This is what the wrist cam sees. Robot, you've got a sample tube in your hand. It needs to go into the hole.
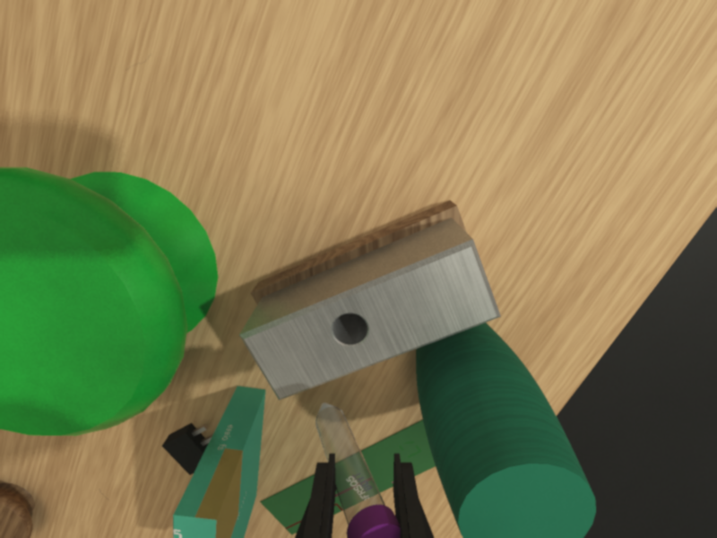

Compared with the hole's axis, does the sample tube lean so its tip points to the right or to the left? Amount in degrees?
Left, 17 degrees

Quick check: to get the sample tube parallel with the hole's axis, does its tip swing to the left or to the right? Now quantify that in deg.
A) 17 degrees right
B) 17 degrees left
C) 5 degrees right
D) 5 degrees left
A

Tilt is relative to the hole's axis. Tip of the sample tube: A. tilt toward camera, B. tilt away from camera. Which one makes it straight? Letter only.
A

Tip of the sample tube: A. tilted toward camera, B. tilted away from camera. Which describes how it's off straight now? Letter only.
B

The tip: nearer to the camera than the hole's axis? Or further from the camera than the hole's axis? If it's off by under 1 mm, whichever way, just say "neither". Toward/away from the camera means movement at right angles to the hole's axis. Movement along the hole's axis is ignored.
Further

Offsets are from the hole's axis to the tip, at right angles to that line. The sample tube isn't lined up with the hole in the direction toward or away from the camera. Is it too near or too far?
Too far

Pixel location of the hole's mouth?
(350, 329)

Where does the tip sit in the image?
(324, 405)

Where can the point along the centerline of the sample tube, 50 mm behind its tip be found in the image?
(365, 511)

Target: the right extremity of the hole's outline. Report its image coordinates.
(367, 331)

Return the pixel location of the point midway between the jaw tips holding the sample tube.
(364, 471)

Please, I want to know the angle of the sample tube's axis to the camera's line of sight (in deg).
34 degrees

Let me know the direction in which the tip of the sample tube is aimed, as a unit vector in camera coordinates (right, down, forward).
[-0.30, -0.22, 0.93]

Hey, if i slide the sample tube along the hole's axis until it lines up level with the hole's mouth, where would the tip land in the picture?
(327, 386)
